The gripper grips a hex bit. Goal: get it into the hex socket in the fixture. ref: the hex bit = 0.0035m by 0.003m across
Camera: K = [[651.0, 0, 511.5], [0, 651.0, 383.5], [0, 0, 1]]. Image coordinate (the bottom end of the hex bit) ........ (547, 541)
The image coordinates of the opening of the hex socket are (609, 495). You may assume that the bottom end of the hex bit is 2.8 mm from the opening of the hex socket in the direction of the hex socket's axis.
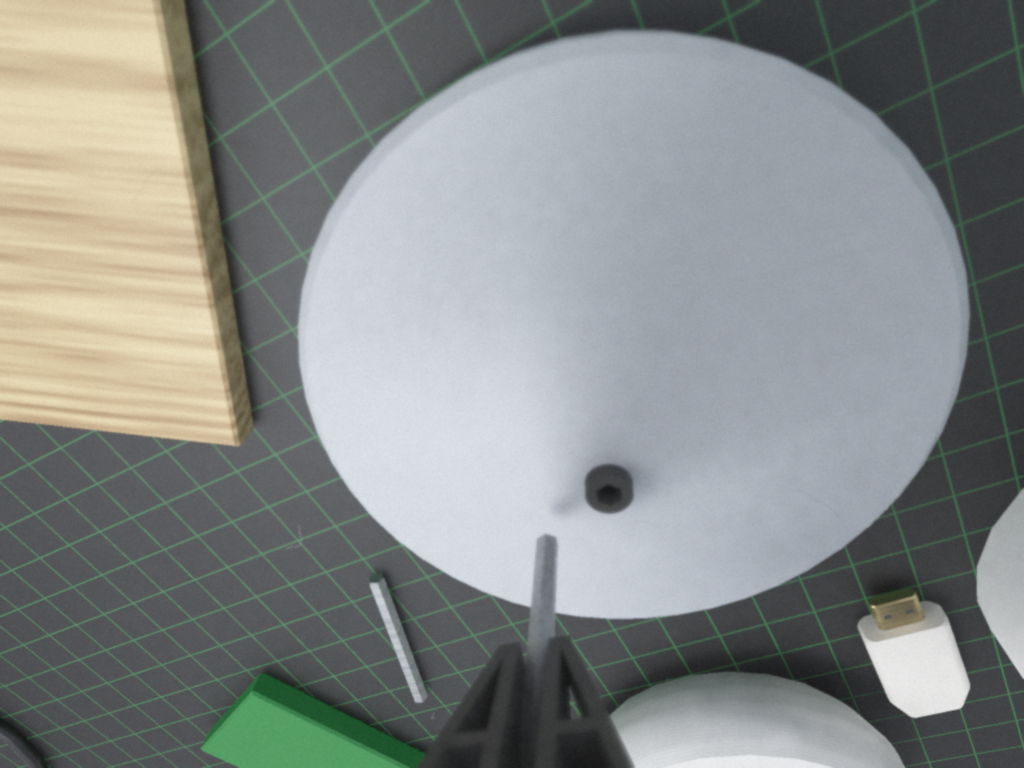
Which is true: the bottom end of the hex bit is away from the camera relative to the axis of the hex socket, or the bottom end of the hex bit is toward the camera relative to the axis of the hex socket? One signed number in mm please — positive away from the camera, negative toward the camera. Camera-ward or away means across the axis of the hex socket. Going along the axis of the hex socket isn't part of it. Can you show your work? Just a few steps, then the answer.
Leading end at (547, 541), hex socket at (609, 495)
Gap along the axis ≈ 2.8 mm
Pushed straight in, it lands at (548, 528)
Its miss has a component of 34.9 px away from the camera
Scale that way ≈ 4.98 px/mm
Offset = 34.9 / 4.98 = 7.0 mm
Final answer: 7.0
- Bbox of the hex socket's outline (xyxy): [596, 484, 622, 505]
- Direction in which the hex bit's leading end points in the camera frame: [0.09, -0.50, 0.86]
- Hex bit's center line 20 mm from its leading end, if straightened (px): (540, 652)
